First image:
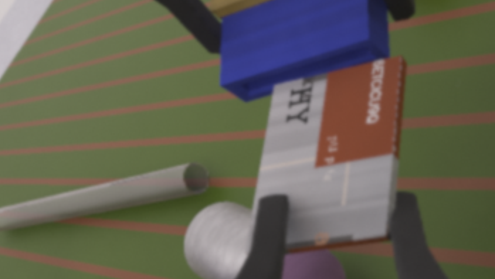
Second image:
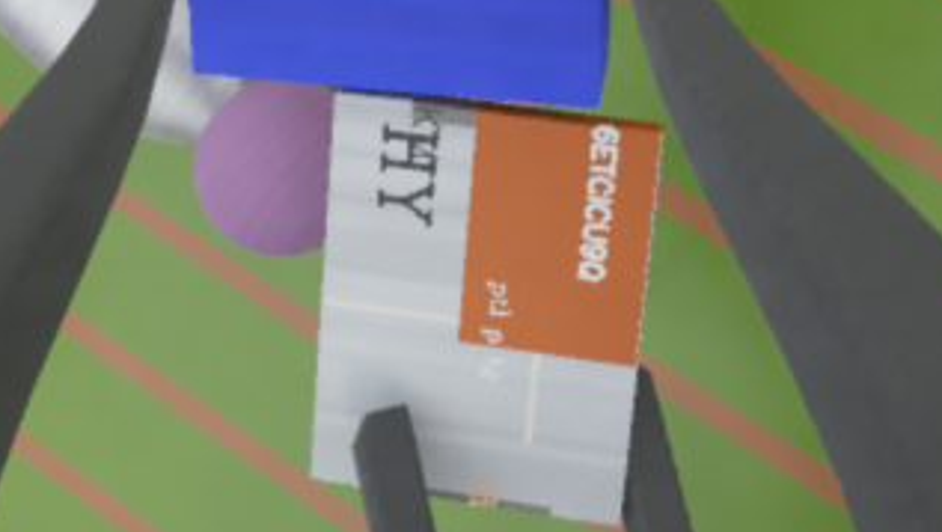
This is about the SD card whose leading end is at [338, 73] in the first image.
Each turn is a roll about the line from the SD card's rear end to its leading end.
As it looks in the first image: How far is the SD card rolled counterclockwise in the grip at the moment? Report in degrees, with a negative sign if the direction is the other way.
28
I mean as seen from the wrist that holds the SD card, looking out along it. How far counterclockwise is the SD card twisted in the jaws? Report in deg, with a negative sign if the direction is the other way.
28
